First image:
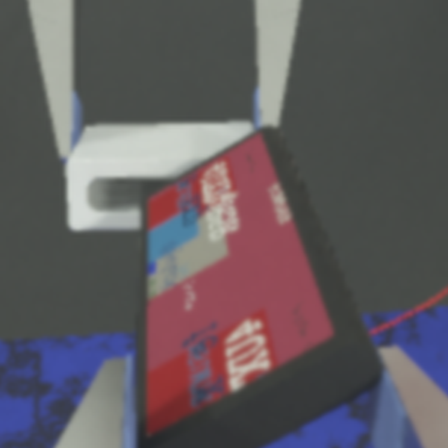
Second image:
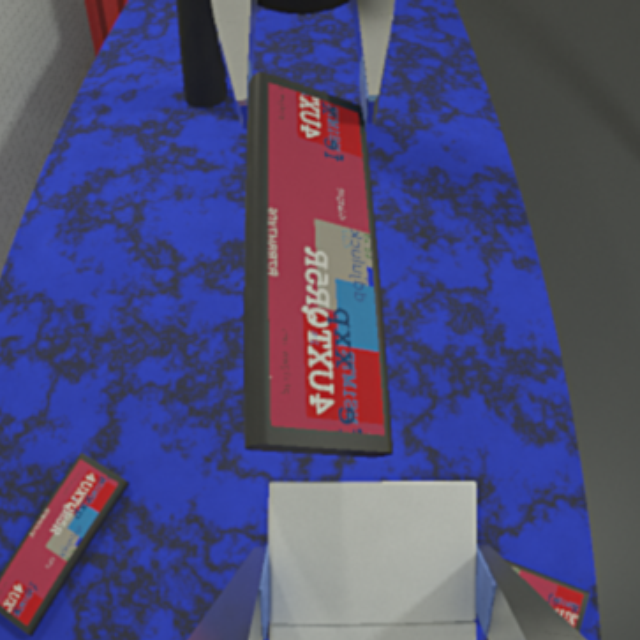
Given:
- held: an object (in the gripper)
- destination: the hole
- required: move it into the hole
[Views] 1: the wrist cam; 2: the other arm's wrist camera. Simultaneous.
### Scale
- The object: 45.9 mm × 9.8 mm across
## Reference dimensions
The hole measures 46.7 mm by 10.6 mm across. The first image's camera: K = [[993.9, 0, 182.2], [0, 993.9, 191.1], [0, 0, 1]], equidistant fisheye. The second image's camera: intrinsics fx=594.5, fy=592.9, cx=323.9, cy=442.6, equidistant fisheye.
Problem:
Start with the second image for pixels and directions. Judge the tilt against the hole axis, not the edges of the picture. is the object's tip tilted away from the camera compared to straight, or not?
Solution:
no
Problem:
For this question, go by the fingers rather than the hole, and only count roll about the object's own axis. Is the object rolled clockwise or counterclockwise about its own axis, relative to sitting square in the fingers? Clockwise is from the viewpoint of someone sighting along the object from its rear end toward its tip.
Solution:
counterclockwise
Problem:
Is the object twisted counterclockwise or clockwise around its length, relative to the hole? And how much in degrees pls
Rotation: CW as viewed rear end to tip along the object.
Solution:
counterclockwise, 30°
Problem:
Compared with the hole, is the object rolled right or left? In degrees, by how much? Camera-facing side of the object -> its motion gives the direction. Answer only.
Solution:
right, 30°
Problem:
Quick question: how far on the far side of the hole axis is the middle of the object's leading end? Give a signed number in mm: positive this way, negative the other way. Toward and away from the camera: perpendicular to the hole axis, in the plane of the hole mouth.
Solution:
-9
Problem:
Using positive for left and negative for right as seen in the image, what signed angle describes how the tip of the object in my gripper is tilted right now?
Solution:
-3°
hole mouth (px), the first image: (164, 194)
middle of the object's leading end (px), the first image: (212, 174)
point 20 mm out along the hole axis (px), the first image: (162, 213)
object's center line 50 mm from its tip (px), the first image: (223, 239)
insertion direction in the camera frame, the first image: [0.02, -0.27, 0.96]
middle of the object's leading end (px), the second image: (322, 451)
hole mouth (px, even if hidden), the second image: (371, 484)
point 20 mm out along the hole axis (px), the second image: (370, 417)
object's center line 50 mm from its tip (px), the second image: (316, 289)
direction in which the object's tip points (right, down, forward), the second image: [0.04, 0.98, -0.19]
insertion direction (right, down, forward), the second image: [0.00, 0.99, -0.13]
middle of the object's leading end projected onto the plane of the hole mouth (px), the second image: (322, 482)
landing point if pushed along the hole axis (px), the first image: (212, 166)
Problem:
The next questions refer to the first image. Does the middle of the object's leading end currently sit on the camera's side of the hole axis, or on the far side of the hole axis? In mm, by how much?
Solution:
camera's side, 9 mm
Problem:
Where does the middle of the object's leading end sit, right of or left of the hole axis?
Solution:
right
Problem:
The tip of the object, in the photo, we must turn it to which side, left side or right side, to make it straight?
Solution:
right
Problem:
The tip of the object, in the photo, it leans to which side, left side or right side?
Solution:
left
